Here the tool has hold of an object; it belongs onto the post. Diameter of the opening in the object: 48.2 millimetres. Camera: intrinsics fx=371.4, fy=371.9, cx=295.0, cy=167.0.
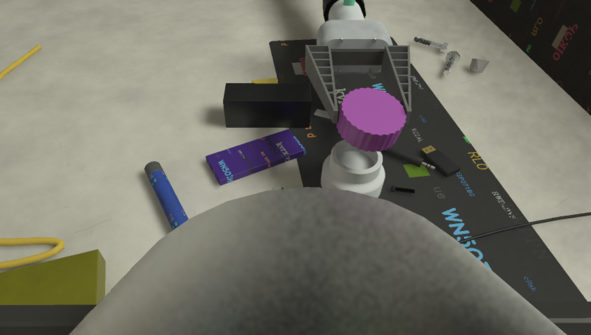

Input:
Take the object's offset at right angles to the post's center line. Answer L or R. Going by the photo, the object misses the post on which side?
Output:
R

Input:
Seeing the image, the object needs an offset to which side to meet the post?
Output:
The left

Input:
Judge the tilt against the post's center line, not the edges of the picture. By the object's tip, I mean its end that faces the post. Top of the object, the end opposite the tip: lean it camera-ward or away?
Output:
Away

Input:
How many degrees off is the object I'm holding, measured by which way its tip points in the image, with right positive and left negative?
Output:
-6°

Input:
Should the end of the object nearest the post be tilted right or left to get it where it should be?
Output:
right

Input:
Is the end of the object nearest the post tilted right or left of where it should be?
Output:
left
